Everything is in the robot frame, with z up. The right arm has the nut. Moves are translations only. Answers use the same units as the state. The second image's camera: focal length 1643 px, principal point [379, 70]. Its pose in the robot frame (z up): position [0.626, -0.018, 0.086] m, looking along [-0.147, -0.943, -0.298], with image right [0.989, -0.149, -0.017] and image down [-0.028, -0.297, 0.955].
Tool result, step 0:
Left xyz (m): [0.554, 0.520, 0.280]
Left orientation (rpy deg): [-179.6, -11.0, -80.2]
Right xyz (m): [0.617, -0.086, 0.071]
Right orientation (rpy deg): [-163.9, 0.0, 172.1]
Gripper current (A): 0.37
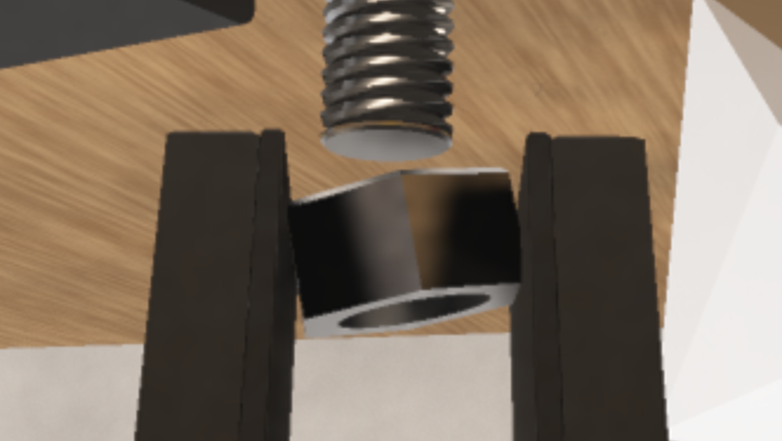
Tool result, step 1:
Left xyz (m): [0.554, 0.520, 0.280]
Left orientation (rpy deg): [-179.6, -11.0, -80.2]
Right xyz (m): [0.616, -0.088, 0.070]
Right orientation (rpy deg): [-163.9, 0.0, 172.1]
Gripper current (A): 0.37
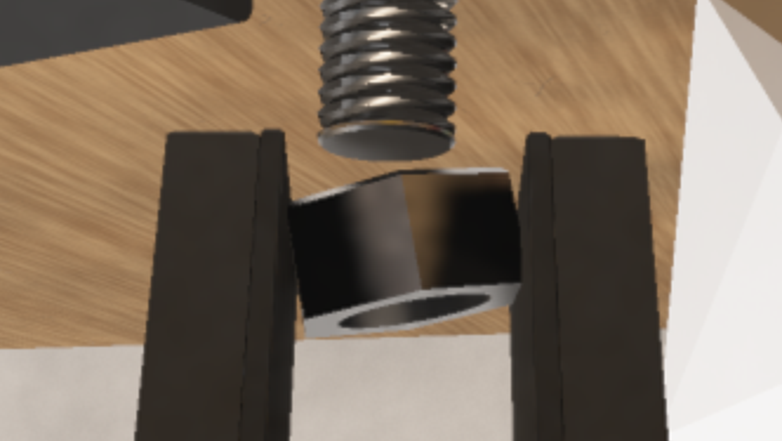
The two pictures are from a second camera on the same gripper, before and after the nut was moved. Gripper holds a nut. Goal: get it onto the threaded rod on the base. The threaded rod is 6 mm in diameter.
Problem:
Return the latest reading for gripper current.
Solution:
0.37 A
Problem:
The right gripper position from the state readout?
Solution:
[0.616, -0.088, 0.070]
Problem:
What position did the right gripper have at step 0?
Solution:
[0.617, -0.086, 0.071]
